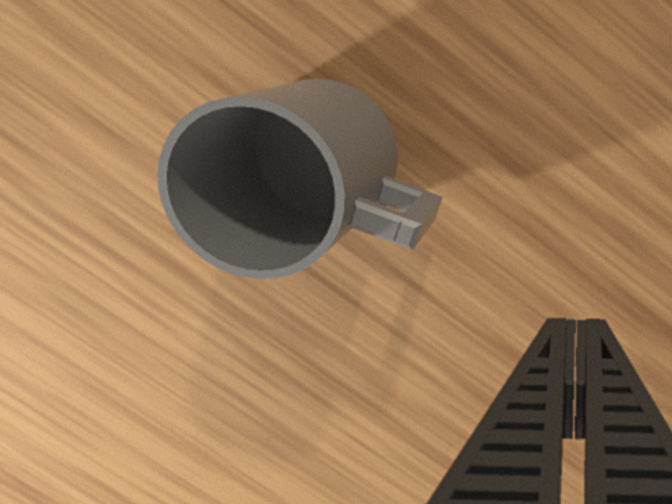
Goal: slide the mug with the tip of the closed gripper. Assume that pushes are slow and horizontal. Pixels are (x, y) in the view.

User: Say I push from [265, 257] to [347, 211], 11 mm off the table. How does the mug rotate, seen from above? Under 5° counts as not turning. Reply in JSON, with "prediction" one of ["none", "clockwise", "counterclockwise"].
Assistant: {"prediction": "counterclockwise"}
